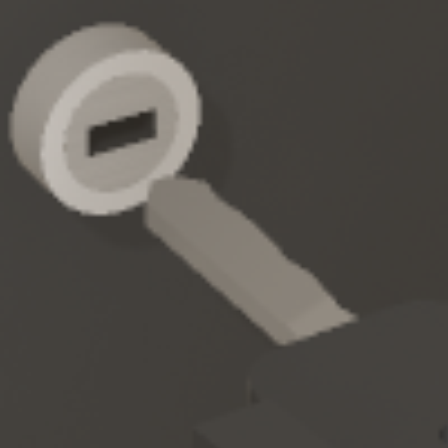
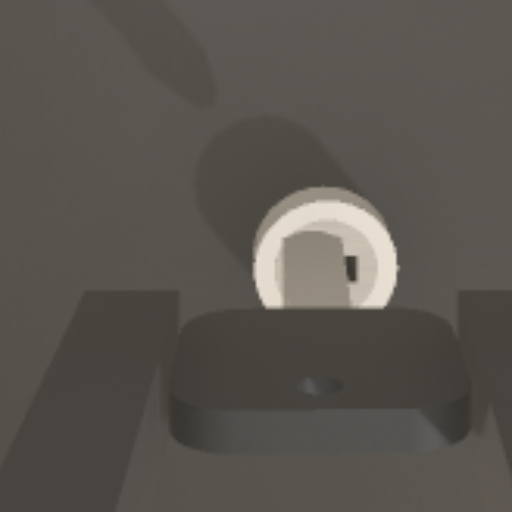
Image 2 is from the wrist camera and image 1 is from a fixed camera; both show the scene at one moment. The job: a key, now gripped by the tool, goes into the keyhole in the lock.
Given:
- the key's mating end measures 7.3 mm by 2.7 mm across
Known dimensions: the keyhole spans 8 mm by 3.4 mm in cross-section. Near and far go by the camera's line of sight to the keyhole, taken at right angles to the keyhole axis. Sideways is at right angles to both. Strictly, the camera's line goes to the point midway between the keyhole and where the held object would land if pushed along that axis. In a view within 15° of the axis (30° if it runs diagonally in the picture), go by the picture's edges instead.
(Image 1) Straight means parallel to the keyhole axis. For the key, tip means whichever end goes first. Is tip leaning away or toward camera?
toward
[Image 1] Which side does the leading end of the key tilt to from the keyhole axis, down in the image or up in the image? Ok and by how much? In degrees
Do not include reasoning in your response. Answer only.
0°
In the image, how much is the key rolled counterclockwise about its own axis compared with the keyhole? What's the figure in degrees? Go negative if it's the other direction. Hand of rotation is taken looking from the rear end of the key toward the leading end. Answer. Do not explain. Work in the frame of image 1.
0
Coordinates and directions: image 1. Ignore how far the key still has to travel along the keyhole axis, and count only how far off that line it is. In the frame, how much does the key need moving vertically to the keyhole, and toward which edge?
2 mm, toward the top edge
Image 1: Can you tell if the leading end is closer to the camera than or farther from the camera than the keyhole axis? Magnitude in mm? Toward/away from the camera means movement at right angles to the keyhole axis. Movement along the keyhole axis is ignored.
5 mm farther
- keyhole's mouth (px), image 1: (121, 132)
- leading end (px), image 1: (160, 189)
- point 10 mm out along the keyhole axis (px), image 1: (170, 175)
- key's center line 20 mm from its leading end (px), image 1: (269, 285)
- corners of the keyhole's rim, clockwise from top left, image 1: (86, 127), (155, 108), (155, 137), (86, 157)
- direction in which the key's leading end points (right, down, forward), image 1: [-0.58, -0.45, 0.68]
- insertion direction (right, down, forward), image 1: [-0.54, -0.41, 0.73]
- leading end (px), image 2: (311, 241)
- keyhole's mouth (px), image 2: (326, 269)
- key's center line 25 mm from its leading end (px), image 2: (314, 305)
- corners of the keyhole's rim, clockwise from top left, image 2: (295, 257), (357, 256), (357, 281), (295, 283)
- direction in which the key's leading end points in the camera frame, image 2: [-0.02, -0.14, 0.99]
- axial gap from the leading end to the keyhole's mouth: 4 mm
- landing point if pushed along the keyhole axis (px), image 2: (309, 231)
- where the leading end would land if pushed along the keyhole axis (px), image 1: (140, 171)
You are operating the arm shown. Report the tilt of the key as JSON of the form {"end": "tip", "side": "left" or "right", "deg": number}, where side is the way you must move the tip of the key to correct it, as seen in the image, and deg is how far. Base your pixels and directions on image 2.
{"end": "tip", "side": "left", "deg": 2}
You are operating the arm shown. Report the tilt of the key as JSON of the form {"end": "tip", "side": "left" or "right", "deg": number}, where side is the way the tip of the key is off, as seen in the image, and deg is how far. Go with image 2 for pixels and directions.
{"end": "tip", "side": "right", "deg": 2}
